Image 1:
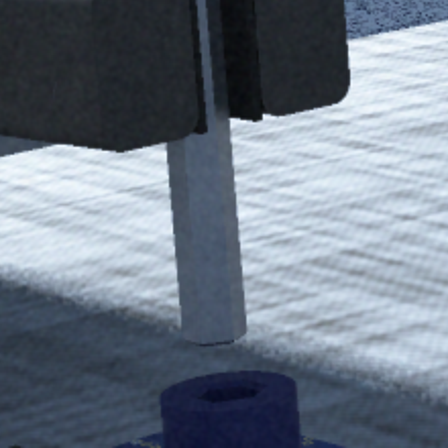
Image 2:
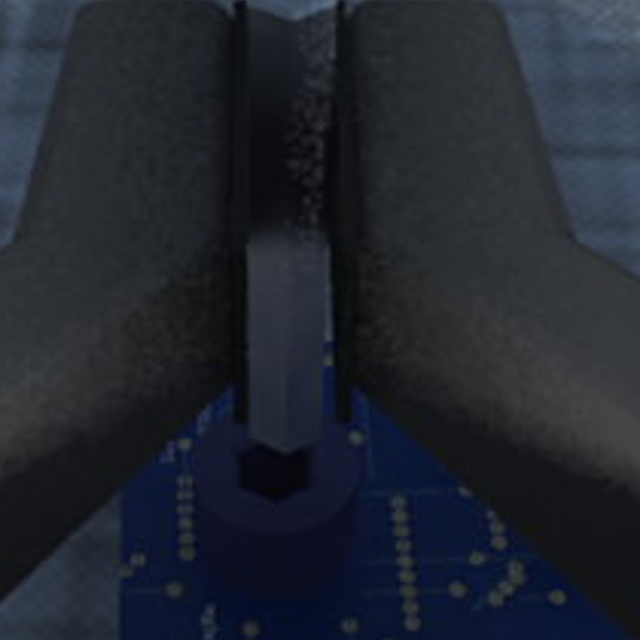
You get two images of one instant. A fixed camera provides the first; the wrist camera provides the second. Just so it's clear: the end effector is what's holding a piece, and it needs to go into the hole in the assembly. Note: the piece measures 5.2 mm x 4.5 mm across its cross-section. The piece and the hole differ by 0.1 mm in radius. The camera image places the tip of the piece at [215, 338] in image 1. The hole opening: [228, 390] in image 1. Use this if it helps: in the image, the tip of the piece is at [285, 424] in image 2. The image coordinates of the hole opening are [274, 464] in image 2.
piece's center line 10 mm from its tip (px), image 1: [205, 217]
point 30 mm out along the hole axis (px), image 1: [197, 25]
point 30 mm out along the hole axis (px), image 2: [277, 126]
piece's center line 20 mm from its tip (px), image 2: [288, 201]
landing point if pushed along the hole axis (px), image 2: [285, 467]
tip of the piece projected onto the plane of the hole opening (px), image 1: [219, 392]
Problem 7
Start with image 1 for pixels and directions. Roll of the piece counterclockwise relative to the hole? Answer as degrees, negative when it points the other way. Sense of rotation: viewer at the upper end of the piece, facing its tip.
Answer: -2
